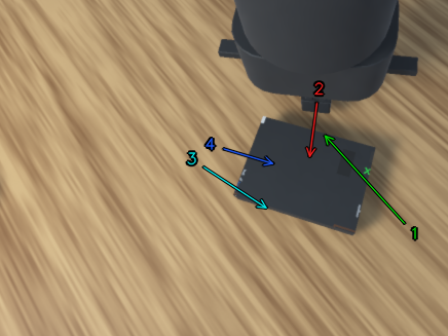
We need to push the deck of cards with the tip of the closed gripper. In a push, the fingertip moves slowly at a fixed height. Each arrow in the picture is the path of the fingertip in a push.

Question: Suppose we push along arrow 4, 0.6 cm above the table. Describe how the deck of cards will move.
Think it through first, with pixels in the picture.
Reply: The push goes from (223, 148) to (272, 163).
In the picture, it goes mostly right.
The center of mass is at (306, 173).
The push's line passes through the center of mass.
Pushing right, through the center of mass, slides it with almost no turn.
Answer: It slides along with almost no turn.
